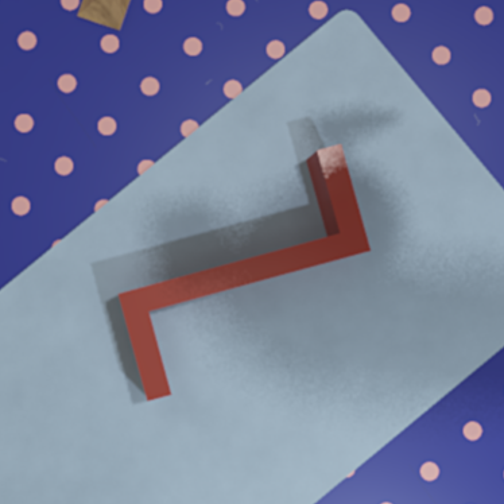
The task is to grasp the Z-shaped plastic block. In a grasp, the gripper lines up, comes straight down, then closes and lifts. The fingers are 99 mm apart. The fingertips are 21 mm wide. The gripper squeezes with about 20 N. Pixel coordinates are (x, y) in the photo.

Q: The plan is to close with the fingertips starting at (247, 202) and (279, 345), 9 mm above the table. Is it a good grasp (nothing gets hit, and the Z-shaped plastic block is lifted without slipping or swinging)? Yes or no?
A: Yes
